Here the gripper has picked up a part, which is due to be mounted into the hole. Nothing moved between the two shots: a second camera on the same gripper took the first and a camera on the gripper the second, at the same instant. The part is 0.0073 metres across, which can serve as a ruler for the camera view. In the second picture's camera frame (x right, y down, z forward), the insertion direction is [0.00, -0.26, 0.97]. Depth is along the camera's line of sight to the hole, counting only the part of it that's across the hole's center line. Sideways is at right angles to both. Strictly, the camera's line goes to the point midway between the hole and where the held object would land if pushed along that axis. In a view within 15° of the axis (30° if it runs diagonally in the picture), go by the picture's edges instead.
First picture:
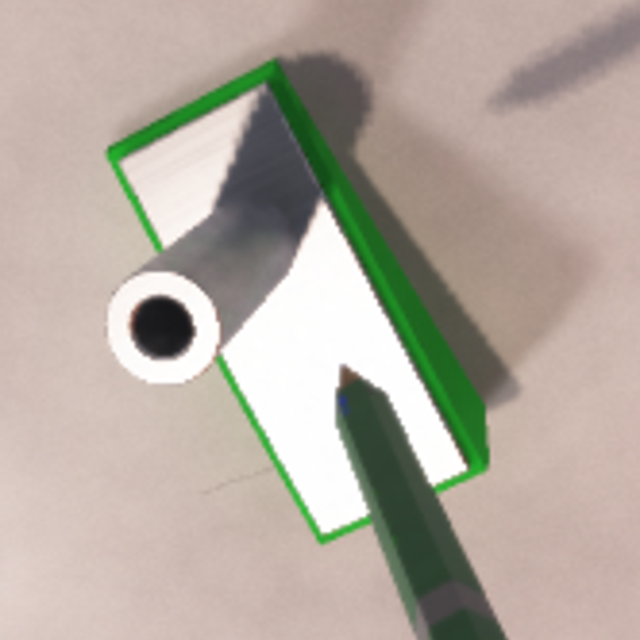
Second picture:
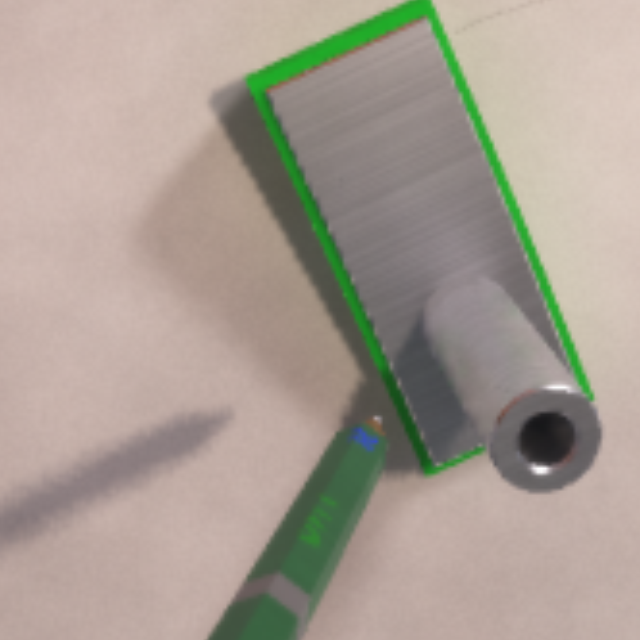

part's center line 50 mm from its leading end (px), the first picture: (420, 547)
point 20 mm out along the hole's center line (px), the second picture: (588, 503)
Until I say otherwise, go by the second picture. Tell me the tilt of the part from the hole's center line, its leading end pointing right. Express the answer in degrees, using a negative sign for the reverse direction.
+12
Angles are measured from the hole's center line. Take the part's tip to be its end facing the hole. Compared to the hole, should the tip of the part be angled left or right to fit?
Left.
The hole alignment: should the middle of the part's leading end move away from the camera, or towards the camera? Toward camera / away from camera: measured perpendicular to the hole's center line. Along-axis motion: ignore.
away
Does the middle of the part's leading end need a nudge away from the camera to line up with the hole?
yes
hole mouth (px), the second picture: (547, 441)
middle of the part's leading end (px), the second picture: (377, 419)
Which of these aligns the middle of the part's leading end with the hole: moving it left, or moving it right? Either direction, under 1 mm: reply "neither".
right
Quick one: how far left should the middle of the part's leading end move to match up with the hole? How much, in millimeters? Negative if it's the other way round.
-18
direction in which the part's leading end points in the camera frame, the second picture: [0.30, -0.16, 0.94]
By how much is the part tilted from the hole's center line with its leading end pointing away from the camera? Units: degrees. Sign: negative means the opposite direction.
+14
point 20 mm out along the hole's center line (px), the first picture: (115, 373)
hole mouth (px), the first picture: (161, 328)
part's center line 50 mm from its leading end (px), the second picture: (302, 556)
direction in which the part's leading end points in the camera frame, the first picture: [-0.30, -0.33, 0.89]
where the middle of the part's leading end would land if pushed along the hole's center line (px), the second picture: (374, 414)
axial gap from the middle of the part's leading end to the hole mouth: 2 mm
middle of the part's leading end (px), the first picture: (342, 364)
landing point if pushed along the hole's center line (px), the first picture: (345, 360)
